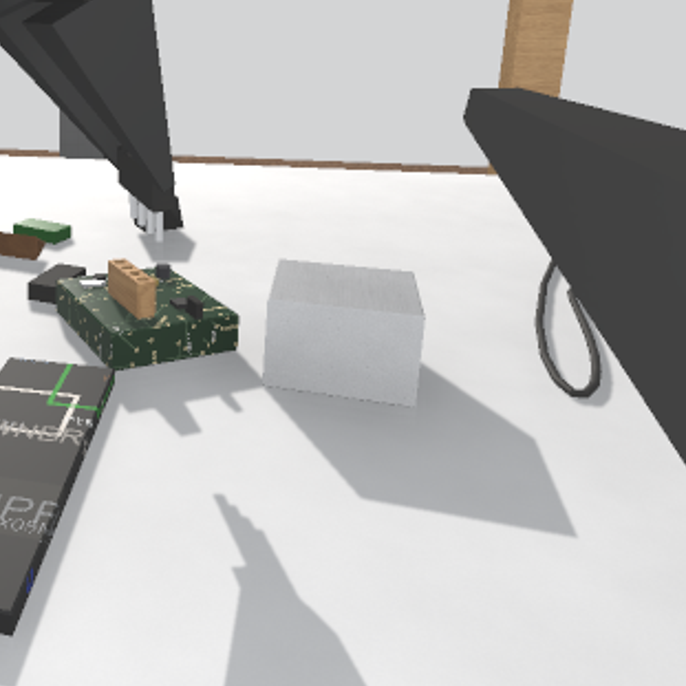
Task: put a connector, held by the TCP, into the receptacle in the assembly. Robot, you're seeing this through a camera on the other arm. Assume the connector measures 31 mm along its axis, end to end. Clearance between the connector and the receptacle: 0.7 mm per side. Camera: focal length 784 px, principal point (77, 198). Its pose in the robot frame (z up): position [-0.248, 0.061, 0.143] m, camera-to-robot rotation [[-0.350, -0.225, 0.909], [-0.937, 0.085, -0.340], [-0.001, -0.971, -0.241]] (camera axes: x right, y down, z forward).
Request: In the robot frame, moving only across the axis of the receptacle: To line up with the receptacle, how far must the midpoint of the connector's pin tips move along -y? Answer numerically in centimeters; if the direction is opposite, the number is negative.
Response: -0.06
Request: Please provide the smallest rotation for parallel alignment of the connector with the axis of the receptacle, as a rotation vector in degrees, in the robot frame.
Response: [7, 8, 0]
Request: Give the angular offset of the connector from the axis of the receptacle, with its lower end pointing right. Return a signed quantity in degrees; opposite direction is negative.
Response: 3
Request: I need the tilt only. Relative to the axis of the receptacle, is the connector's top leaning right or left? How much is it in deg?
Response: Left, 3°
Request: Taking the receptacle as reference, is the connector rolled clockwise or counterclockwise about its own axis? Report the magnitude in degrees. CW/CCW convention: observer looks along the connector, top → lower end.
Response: 0°
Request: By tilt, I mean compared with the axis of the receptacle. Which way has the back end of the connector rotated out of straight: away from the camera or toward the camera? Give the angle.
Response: Toward the camera, 11°
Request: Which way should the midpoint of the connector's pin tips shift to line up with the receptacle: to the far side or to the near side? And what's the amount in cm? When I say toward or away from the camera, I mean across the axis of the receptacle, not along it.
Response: Unclear from this view: somewhere between 0.50 cm to the far side and 1.70 cm to the far side. I'd look again from closer, or from another side.
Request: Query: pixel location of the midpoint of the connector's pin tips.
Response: (146, 228)
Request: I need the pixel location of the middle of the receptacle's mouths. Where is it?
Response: (131, 270)
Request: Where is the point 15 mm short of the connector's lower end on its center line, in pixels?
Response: (145, 194)
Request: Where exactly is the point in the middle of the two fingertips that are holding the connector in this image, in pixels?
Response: (145, 178)
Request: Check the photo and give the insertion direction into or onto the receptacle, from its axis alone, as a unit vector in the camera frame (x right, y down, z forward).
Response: [0.00, 0.97, 0.24]
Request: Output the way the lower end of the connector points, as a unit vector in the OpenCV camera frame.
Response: [0.07, 0.91, 0.41]
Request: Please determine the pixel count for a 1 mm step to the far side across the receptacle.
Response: 0.8
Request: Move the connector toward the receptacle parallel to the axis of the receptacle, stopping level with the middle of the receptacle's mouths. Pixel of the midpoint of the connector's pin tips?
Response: (145, 279)
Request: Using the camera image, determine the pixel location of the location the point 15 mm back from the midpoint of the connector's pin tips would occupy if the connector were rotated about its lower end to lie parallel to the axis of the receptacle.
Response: (147, 192)
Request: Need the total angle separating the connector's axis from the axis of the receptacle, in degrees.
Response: 11°
